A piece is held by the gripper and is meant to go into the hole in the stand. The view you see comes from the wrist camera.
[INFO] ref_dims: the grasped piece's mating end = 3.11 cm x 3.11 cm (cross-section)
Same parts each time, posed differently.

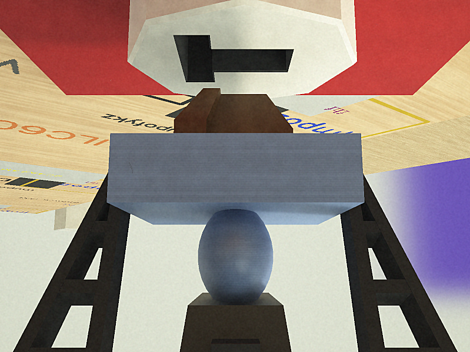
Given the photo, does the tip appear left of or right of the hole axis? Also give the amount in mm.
0.0 mm
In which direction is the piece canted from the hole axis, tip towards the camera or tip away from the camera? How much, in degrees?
0°
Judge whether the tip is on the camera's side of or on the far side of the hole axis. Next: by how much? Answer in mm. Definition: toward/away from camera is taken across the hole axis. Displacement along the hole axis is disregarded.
0.0 mm
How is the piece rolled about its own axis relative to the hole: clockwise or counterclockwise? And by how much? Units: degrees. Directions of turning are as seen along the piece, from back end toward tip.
0°
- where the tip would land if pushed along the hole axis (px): (235, 61)
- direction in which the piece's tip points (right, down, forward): [0.00, -0.98, 0.18]

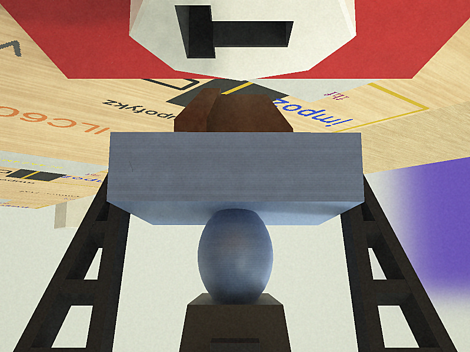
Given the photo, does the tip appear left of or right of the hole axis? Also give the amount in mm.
left, 0.1 mm
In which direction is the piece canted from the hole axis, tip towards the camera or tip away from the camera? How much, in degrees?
0°
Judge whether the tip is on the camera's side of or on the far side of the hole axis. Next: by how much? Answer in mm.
far side, 0.1 mm
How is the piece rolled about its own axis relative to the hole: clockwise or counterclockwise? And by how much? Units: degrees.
0°
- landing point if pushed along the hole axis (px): (235, 35)
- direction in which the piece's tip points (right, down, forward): [0.00, -0.98, 0.19]

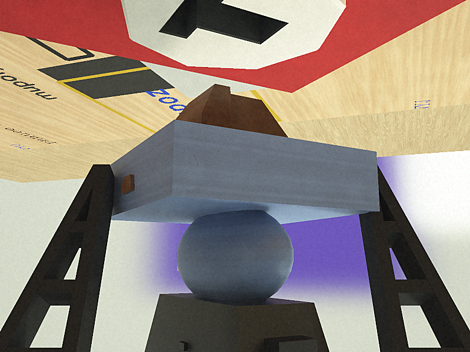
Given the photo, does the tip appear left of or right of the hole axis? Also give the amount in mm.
0.0 mm
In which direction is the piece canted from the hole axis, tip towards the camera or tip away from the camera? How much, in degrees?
0°
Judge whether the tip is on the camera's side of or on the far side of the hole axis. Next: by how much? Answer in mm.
0.0 mm
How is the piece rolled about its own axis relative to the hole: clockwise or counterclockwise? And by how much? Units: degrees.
0°
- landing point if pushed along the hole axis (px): (228, 21)
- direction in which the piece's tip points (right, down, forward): [0.00, -0.98, 0.18]
